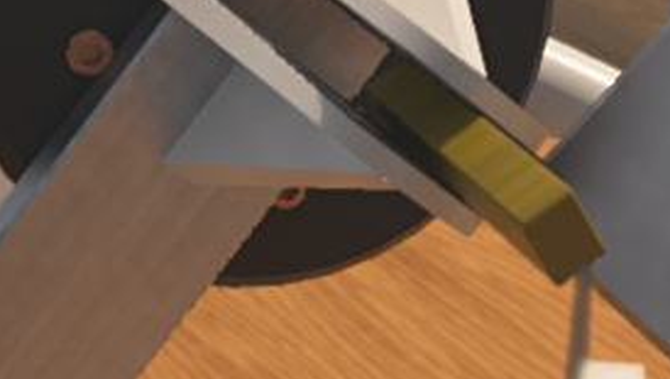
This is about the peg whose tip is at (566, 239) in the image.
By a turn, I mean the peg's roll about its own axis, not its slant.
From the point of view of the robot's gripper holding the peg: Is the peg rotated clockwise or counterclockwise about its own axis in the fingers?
counterclockwise
